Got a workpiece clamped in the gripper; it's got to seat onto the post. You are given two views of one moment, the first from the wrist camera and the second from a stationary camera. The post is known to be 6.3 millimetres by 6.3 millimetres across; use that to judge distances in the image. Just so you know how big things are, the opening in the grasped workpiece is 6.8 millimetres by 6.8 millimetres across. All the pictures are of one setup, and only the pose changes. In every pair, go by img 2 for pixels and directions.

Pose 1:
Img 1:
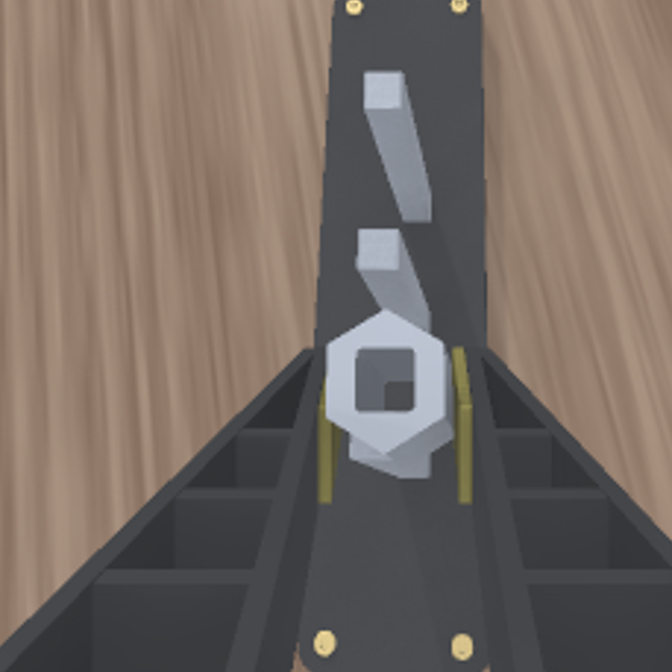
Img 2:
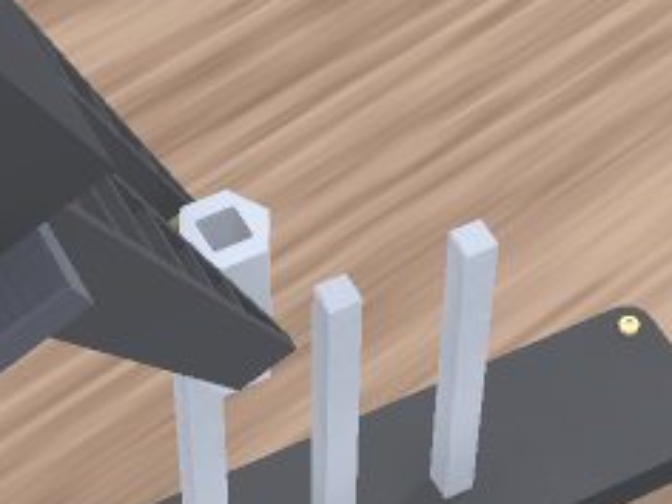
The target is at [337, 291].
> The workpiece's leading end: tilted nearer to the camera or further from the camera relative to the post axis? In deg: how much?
0 degrees
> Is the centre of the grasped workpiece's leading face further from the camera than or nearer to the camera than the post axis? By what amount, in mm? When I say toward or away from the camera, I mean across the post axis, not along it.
Nearer, 14.7 mm
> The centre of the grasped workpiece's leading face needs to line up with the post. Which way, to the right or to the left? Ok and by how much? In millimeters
Right, 17.7 mm

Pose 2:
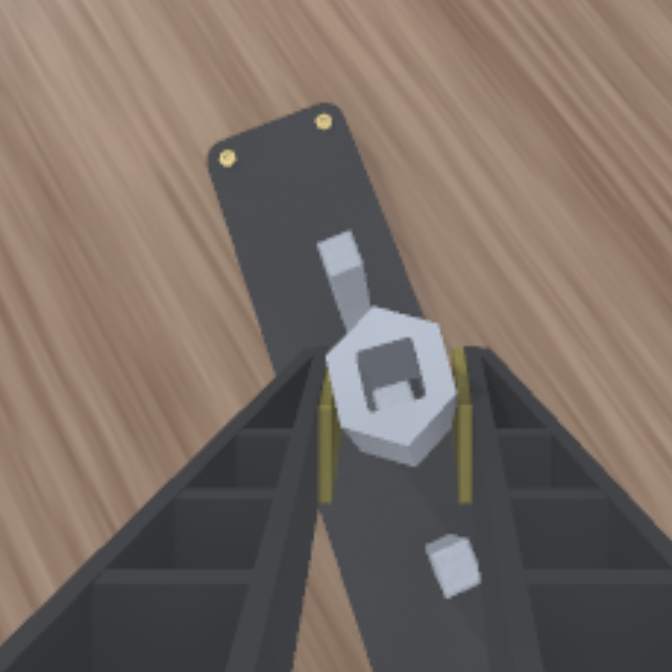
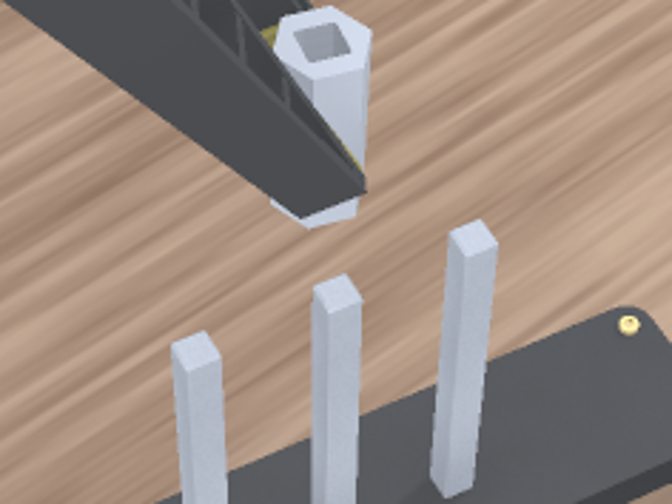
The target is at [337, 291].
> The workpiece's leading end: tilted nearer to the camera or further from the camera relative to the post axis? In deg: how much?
Nearer, 2 degrees
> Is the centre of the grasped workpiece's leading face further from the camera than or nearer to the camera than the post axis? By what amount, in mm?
Nearer, 1.7 mm
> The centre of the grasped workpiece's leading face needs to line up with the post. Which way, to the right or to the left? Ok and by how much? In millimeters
Right, 3.5 mm

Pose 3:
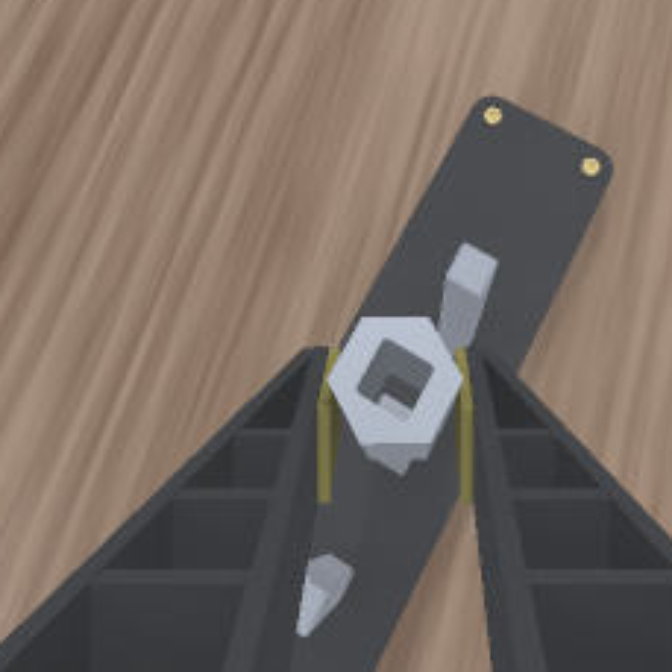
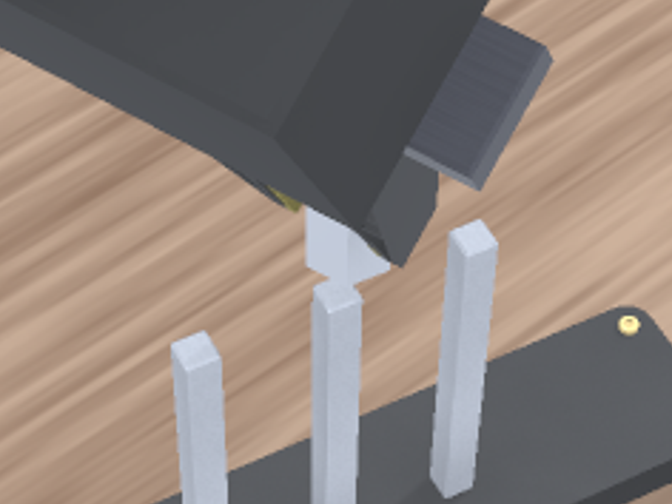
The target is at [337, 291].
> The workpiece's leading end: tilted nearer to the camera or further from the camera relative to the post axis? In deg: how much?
0 degrees
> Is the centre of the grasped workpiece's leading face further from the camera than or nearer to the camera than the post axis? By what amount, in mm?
Further, 0.6 mm
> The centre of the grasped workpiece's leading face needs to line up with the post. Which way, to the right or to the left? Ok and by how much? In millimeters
Left, 1.7 mm

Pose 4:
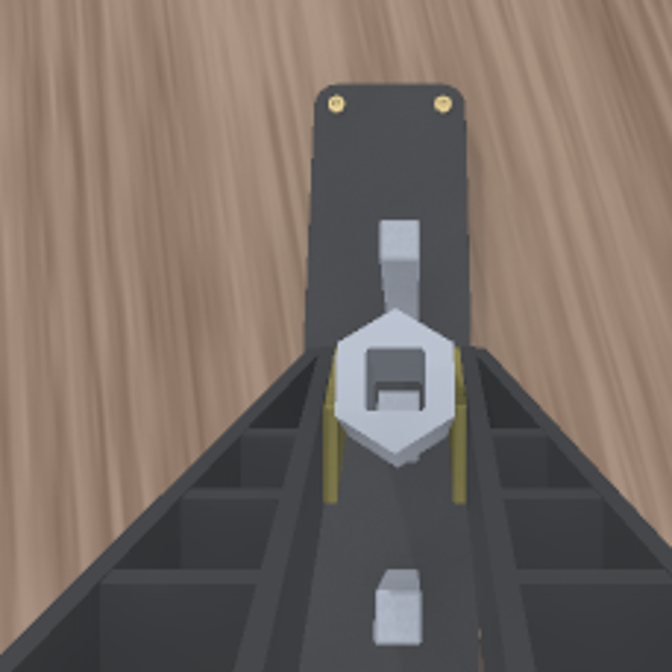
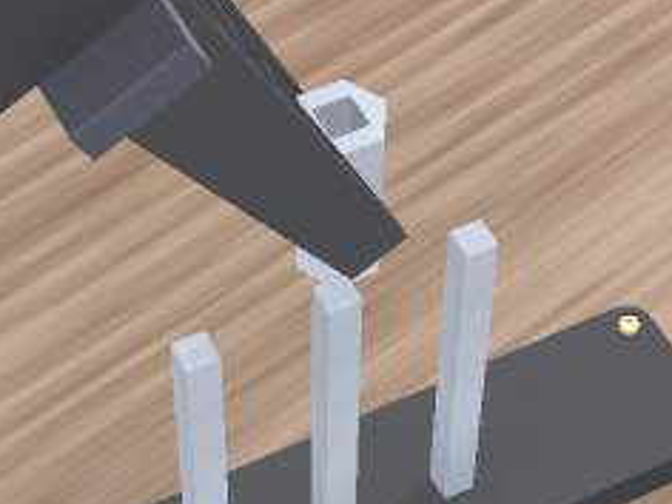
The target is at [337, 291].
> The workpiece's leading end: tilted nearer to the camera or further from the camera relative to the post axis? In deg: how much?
0 degrees
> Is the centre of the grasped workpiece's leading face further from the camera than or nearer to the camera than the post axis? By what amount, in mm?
0.0 mm
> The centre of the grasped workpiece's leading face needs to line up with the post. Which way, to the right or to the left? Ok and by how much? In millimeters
0.0 mm

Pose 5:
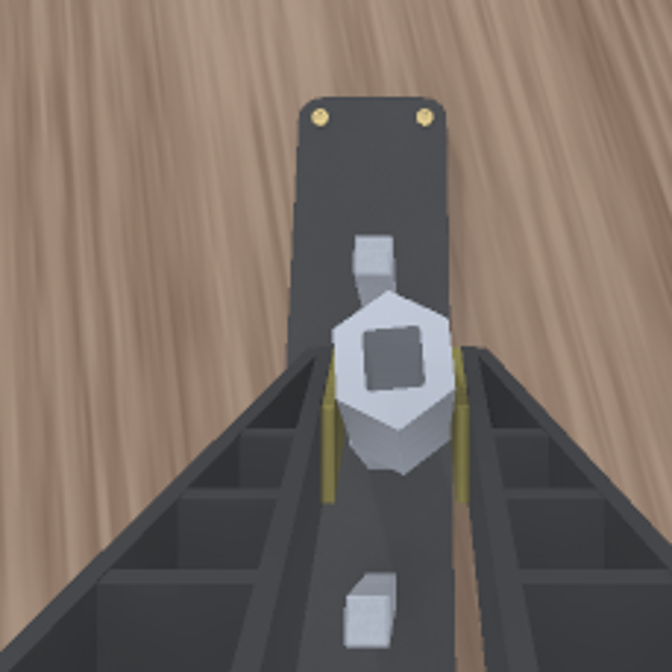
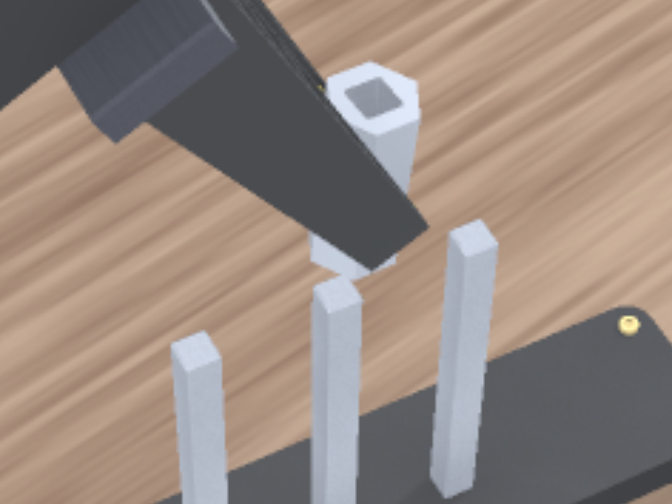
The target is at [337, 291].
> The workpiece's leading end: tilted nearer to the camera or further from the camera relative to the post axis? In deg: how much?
Nearer, 3 degrees
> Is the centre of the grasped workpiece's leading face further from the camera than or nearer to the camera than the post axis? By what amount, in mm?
Nearer, 4.1 mm
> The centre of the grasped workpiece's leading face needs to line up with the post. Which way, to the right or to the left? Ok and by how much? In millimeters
Left, 2.1 mm

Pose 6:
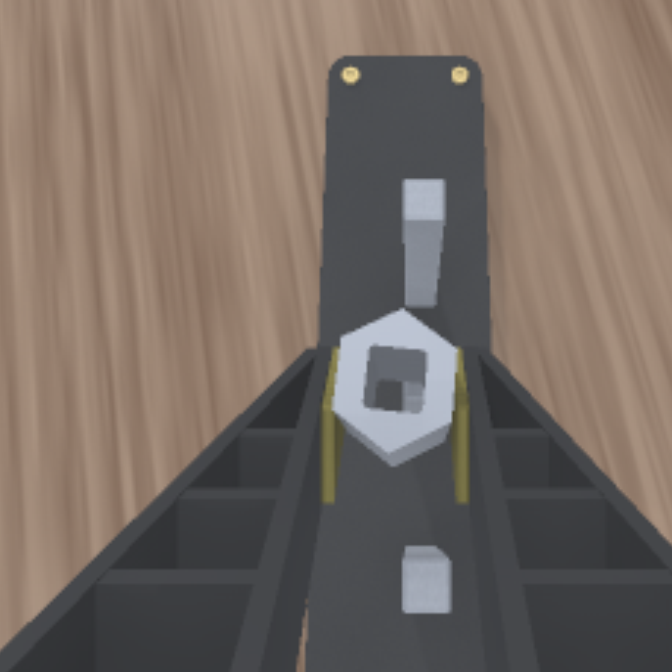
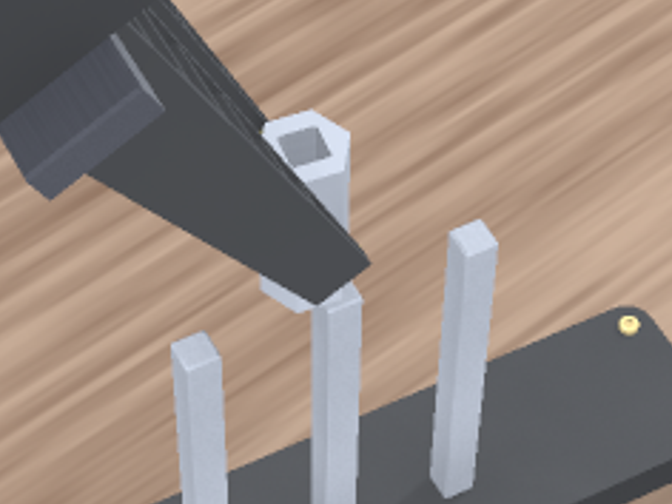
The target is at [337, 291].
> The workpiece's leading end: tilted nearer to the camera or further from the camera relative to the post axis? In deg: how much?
0 degrees
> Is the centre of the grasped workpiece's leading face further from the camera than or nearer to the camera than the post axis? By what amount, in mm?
Further, 1.4 mm
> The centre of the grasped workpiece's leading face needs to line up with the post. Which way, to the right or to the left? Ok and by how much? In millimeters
Right, 5.5 mm
